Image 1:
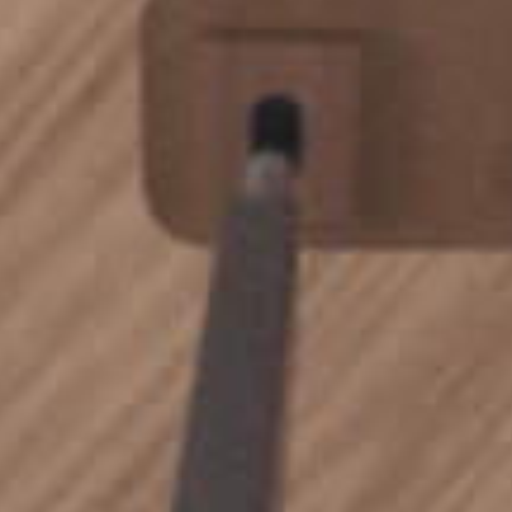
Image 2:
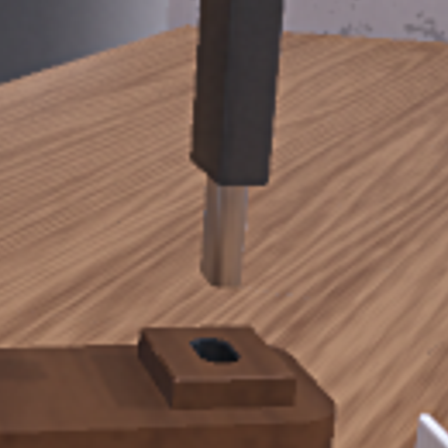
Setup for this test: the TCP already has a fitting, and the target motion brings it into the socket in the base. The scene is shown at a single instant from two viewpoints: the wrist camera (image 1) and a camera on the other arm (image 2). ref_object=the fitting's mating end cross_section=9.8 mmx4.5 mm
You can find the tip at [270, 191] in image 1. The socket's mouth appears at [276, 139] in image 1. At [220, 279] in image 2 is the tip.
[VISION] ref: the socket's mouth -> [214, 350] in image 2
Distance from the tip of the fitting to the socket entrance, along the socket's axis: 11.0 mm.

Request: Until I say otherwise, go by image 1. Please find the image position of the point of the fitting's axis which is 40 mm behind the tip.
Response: [239, 444]
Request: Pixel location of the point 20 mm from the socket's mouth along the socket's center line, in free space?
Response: [264, 238]
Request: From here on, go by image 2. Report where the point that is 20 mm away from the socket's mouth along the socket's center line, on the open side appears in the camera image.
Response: [224, 218]
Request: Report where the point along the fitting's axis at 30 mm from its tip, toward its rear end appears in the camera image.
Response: [235, 70]
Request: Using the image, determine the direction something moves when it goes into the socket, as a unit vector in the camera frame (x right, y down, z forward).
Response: [0.00, 0.92, 0.38]
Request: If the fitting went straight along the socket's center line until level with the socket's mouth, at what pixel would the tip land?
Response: [214, 350]
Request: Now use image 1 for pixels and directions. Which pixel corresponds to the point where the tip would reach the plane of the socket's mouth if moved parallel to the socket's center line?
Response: [276, 139]
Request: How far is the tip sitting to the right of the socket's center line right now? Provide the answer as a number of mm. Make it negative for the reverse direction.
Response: 0.0
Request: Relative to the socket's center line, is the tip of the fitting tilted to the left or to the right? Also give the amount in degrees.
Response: 0 degrees
